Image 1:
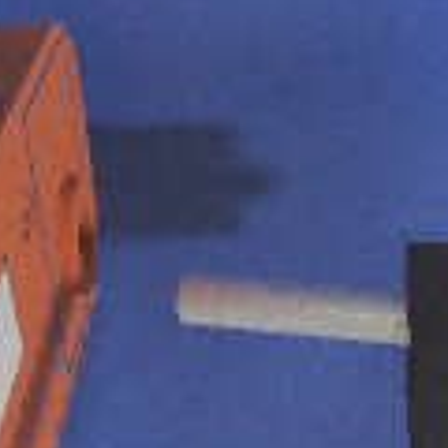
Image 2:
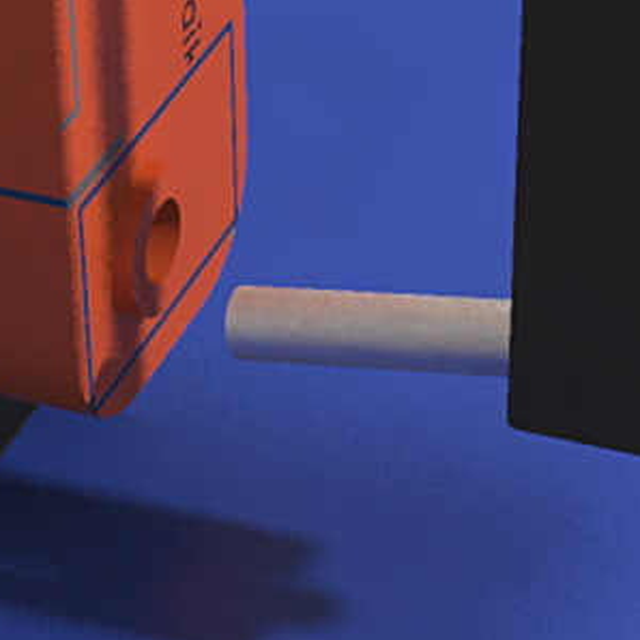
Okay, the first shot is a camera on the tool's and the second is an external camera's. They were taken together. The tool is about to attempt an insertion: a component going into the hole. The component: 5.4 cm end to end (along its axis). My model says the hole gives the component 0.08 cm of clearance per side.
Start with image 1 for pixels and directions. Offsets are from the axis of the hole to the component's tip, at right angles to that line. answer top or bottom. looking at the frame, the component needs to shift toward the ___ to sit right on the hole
top
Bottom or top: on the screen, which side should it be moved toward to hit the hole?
top
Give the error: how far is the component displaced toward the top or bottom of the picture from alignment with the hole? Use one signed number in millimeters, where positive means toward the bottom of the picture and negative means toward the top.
+7.8 mm
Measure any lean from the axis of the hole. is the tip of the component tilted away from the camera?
yes
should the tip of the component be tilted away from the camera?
no
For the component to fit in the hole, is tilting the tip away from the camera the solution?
No
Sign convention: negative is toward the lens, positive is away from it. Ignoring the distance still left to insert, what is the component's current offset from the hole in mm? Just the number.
5.9
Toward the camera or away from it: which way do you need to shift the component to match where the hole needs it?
Toward
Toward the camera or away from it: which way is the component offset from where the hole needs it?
Away
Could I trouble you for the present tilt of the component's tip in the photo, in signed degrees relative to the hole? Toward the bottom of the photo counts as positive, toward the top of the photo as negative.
-6°
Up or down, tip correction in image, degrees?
Down 6°
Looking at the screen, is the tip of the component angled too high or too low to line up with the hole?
Too high
